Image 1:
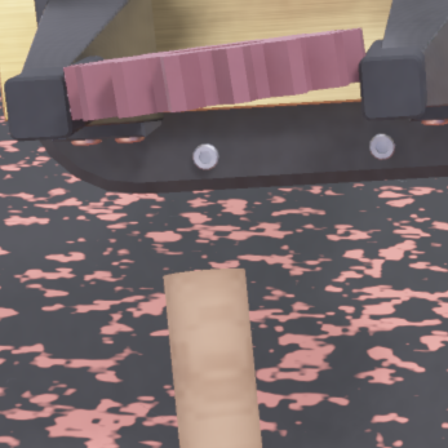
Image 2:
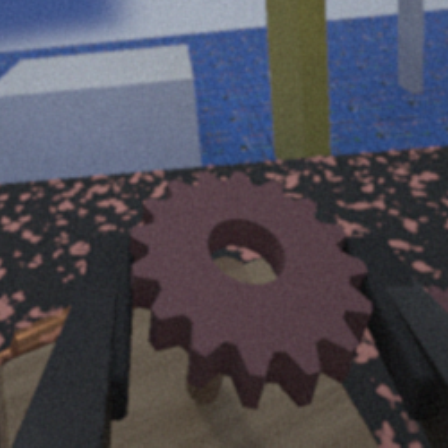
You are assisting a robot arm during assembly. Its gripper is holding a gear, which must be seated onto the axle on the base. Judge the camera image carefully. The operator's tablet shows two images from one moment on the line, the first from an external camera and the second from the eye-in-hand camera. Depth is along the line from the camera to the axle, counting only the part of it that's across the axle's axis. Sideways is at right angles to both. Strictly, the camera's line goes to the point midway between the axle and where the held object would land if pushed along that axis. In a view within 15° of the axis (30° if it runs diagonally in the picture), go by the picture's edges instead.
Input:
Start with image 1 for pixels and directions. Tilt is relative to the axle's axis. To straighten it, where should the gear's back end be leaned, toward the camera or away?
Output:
It should be leaned away from the camera.
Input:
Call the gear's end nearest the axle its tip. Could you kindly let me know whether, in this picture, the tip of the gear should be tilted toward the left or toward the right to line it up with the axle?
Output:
The tip should be tilted toward the left.
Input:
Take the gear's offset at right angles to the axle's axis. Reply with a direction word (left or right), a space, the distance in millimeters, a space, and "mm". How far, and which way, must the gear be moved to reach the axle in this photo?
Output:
left 5.0 mm
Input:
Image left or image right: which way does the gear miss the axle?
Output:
Image right
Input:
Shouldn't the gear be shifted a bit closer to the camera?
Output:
Yes
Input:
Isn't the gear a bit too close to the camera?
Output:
No
